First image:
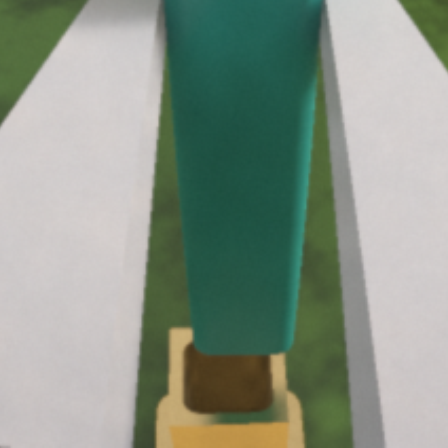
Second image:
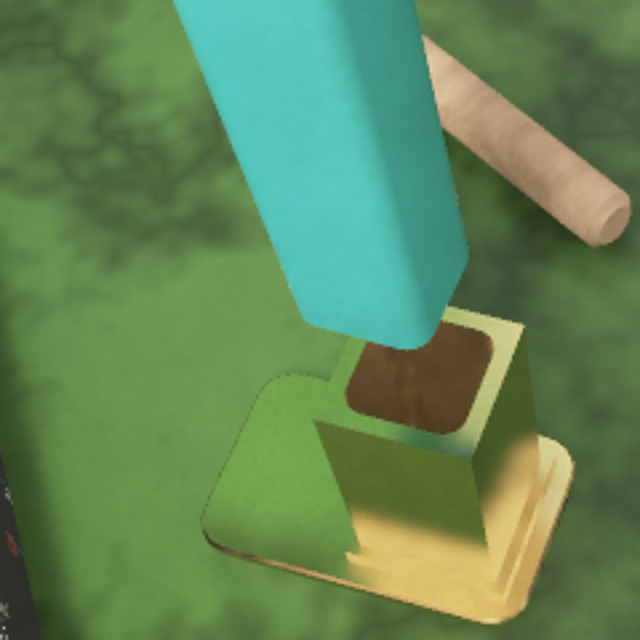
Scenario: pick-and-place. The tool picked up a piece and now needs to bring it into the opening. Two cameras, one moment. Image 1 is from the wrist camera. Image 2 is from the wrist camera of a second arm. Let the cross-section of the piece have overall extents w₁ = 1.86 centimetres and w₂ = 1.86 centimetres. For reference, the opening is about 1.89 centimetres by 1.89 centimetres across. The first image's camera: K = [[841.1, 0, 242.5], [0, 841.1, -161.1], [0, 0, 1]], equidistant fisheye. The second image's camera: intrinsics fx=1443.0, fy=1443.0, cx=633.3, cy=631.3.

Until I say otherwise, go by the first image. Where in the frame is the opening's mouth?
(227, 375)
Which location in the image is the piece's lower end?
(243, 313)
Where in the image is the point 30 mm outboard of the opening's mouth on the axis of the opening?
(222, 305)
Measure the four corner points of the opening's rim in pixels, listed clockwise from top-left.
(183, 339), (269, 336), (274, 411), (182, 414)
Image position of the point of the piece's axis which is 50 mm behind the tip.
(243, 148)
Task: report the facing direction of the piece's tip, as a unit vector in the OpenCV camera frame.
[0.00, 0.88, 0.48]
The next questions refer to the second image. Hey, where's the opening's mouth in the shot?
(420, 371)
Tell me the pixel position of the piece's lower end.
(384, 280)
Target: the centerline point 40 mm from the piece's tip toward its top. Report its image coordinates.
(312, 44)
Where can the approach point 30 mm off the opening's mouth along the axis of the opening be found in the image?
(388, 239)
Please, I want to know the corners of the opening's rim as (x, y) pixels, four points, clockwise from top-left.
(382, 305), (501, 335), (459, 439), (337, 407)
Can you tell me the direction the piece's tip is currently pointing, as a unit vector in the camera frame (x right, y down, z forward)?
[0.03, 0.39, 0.92]
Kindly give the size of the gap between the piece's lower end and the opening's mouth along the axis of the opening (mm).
26.4 mm
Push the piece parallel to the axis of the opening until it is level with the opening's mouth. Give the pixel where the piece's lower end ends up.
(413, 392)
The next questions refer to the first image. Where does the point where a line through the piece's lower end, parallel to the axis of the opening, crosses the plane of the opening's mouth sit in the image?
(244, 373)
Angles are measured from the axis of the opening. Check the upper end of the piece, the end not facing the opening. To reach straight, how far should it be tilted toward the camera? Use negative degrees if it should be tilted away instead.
-2°
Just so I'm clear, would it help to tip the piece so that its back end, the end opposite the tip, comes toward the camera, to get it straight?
No
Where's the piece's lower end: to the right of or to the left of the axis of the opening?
Right
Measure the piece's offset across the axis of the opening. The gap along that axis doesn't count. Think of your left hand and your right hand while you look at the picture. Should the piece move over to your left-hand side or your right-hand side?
It should move over to the left-hand side.
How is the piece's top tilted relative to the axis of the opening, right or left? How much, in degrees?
Right, 1 degree
